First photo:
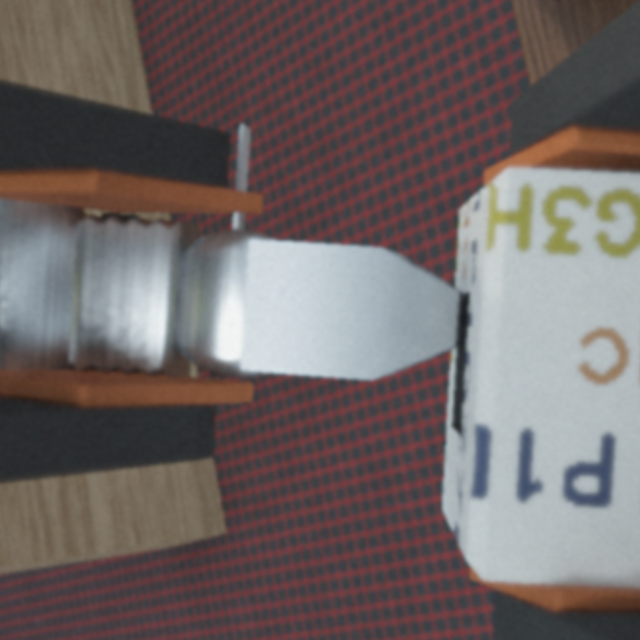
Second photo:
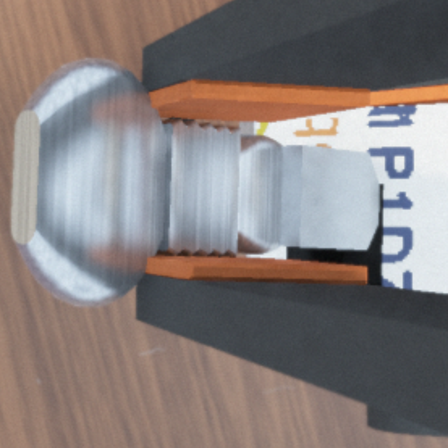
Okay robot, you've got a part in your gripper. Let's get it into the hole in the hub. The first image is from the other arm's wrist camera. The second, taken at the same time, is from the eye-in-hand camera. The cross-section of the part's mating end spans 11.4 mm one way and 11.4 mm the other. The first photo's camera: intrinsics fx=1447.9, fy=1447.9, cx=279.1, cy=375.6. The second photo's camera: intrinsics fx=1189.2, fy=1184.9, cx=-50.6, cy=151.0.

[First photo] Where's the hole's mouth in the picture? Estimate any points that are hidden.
(460,362)
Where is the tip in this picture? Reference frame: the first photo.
(459,319)
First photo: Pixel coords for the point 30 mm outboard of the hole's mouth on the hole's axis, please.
(136,344)
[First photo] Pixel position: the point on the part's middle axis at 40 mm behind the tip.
(40,289)
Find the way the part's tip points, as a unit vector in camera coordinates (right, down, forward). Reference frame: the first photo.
[0.97, 0.08, -0.23]
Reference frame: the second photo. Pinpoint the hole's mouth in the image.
(333,234)
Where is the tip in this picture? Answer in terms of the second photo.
(362,203)
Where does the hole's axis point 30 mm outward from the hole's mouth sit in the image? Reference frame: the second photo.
(199,230)
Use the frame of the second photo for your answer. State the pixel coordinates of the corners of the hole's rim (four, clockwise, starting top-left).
(287,183), (383,183), (382,289), (285,282)
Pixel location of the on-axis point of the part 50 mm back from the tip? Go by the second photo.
(45,178)
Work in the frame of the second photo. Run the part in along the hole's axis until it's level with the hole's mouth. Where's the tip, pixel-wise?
(364,203)
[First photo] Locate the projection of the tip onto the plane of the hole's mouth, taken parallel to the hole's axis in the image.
(466,319)
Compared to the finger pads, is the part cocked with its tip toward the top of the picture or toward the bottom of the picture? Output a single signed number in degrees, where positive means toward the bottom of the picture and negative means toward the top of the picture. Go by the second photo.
1
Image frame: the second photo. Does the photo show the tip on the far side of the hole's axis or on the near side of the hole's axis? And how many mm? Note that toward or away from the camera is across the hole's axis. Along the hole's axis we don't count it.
near side, 4.0 mm
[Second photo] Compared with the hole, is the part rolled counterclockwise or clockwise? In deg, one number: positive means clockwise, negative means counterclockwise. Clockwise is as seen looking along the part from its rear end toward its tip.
0
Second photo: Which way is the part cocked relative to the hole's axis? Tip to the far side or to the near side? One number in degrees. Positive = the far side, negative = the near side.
-11
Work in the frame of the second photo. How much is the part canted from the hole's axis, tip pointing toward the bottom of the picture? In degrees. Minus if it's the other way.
1
